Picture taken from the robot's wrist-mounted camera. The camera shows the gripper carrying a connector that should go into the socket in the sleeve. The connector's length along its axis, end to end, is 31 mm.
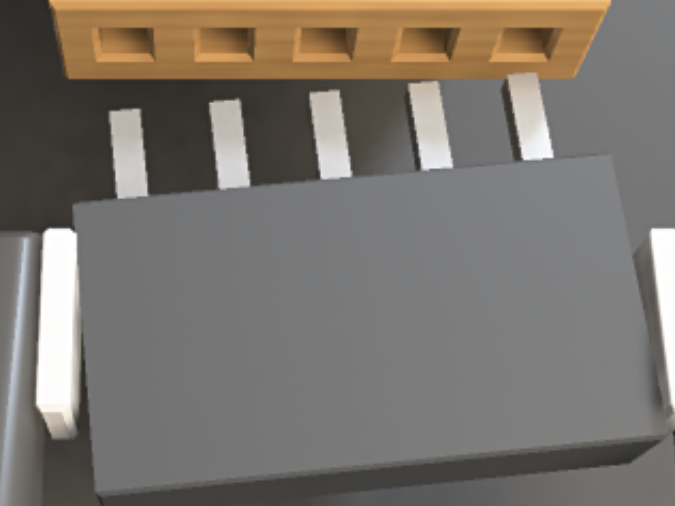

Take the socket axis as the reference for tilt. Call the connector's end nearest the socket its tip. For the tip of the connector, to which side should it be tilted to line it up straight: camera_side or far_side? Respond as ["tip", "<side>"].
["tip", "far_side"]
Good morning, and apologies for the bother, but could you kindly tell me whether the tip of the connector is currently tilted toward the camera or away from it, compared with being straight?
Toward
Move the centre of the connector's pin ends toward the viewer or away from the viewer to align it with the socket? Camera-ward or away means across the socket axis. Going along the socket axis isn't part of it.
Toward
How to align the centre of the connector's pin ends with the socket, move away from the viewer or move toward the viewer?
Toward
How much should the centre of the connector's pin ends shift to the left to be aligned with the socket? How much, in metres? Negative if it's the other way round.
-0.0003
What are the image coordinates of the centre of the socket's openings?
(324, 45)
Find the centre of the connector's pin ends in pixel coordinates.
(322, 98)
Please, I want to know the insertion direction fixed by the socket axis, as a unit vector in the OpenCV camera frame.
[0.00, -0.94, 0.34]
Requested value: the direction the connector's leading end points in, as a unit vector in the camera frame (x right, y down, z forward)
[-0.10, -0.95, 0.29]
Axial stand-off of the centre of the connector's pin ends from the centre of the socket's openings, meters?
0.0033 m
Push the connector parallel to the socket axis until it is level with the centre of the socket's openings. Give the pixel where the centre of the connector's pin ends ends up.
(321, 63)
